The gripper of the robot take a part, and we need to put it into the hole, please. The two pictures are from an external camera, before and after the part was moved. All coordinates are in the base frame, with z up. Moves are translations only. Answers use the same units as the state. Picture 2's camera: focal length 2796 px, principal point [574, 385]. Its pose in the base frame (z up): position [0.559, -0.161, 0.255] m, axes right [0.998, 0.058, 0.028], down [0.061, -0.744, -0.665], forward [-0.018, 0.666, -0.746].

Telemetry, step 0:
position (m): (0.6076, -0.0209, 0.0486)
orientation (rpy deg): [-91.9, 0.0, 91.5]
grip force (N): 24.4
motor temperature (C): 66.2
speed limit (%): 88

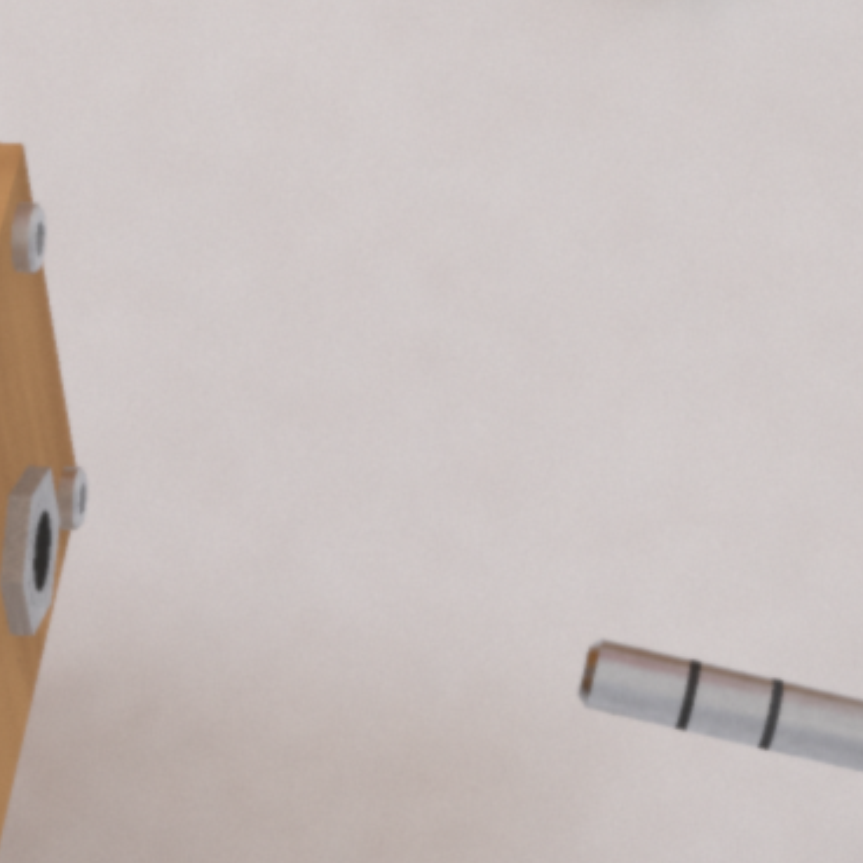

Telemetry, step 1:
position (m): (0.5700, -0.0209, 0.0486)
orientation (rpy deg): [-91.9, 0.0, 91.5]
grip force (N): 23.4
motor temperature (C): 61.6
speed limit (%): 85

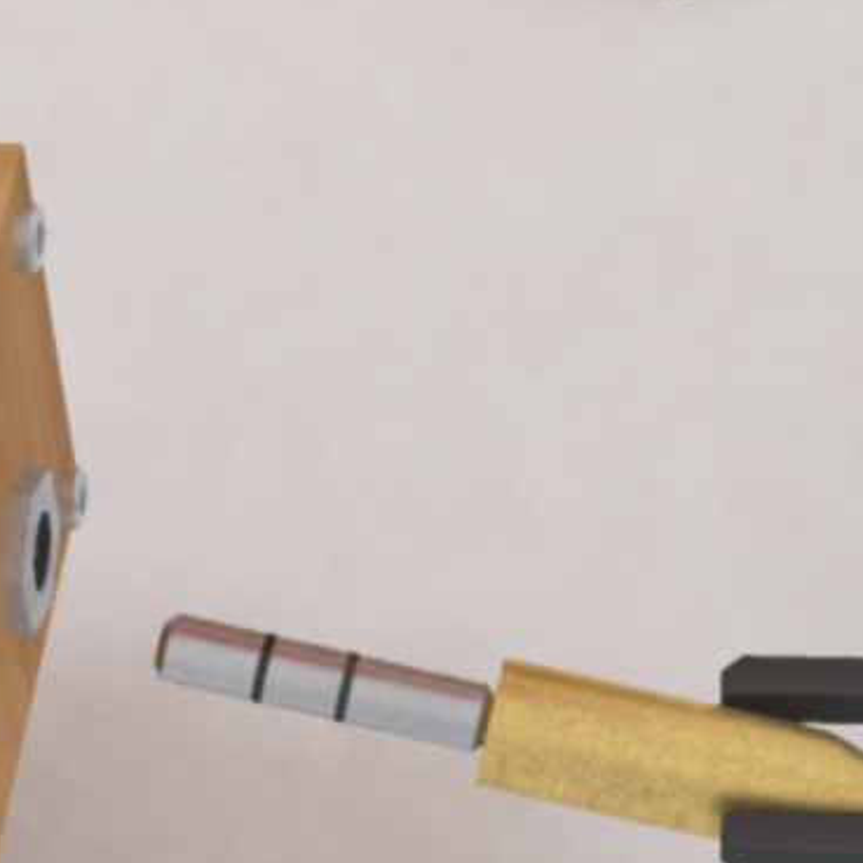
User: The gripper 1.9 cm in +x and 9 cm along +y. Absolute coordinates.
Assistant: (0.5890, 0.0691, 0.0486)

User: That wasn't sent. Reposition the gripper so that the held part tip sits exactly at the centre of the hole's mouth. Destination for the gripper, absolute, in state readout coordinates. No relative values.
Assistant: (0.5605, -0.0201, 0.0599)

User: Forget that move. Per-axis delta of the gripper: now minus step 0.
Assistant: (-0.0376, 0.0000, 0.0000)
